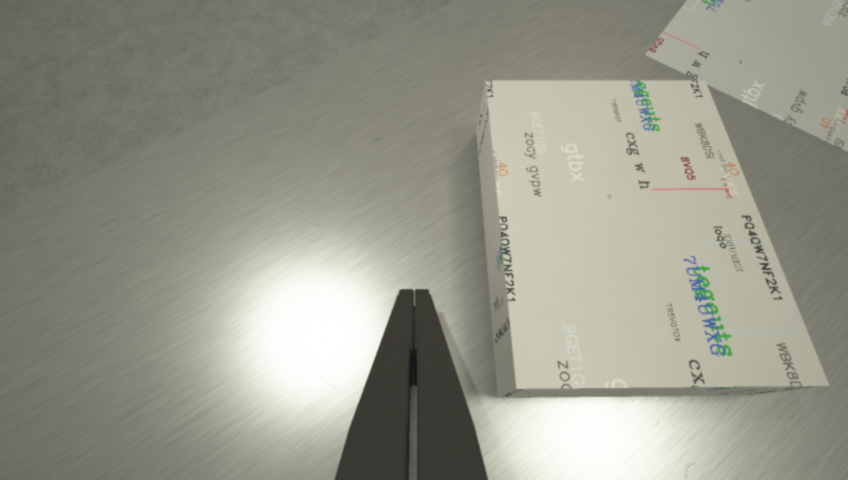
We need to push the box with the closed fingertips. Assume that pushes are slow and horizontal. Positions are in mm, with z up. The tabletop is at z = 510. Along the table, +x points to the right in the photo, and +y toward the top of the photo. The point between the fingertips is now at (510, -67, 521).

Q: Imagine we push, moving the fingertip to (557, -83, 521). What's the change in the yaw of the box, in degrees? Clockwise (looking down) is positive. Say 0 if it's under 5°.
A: -17

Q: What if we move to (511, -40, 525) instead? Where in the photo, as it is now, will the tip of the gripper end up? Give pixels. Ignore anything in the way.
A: (418, 232)

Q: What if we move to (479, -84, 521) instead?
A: (319, 357)
